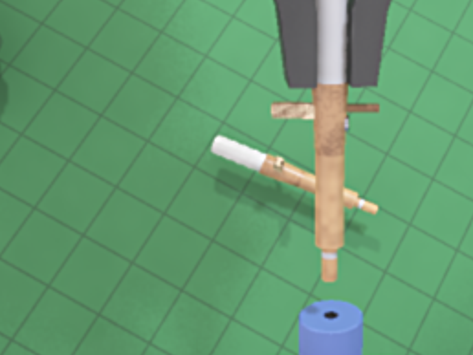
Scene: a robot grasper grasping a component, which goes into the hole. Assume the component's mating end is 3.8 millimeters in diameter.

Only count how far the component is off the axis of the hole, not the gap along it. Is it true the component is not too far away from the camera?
Yes
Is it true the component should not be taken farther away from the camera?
No
